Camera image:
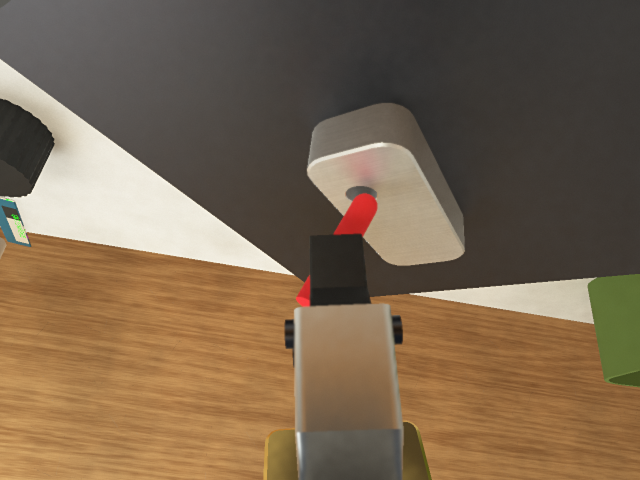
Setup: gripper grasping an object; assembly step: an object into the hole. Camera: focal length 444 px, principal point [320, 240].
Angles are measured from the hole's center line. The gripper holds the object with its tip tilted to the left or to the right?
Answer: The tip is tilted to the right.
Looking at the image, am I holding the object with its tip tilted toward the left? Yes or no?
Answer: No
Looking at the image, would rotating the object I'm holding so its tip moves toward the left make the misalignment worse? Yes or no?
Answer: No
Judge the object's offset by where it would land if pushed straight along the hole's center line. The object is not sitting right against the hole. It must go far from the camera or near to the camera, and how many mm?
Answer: Far from the camera, by 1.8 mm.
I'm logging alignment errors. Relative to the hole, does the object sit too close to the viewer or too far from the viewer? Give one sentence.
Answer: It sits too close to the viewer.
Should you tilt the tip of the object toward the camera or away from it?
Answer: toward
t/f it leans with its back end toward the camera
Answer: true
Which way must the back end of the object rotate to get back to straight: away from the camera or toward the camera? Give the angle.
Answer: Away from the camera, 2°
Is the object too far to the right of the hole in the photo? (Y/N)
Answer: Y
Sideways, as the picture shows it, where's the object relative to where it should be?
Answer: Too far right
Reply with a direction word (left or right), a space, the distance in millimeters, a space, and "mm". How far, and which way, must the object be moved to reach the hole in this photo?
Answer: left 2.1 mm
